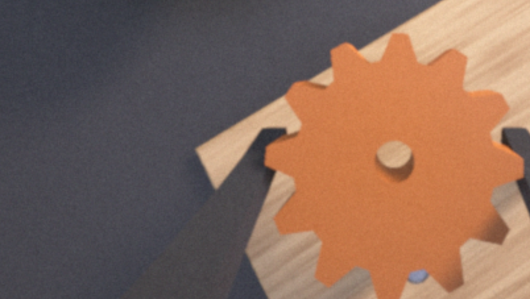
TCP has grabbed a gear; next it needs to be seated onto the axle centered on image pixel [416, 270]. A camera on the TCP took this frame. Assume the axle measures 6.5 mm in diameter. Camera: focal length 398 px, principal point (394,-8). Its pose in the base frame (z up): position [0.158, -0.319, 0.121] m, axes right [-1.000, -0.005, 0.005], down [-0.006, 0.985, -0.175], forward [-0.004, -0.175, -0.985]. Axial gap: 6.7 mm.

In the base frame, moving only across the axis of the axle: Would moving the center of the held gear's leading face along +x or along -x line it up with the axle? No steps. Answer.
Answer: -x
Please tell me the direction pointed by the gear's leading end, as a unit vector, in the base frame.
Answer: [0.01, 0.00, -1.00]
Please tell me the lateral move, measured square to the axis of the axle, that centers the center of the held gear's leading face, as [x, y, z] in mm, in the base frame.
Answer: [-5.0, 26.2, 0.0]
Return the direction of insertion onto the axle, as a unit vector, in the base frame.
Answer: [0.00, 0.00, -1.00]
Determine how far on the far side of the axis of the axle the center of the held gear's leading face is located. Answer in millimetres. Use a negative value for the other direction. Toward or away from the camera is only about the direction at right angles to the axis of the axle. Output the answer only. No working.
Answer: -26.6
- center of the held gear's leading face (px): (394,149)
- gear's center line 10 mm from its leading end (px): (394,160)
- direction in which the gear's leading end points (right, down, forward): [-0.01, 0.17, 0.99]
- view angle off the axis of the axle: 25°
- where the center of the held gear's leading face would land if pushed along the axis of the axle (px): (393,142)
